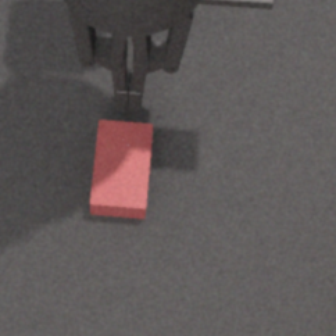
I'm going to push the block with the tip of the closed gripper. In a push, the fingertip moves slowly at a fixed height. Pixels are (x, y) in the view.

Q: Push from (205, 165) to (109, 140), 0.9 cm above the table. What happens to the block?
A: It slides, and turns counterclockwise by about 50° (seen from above).
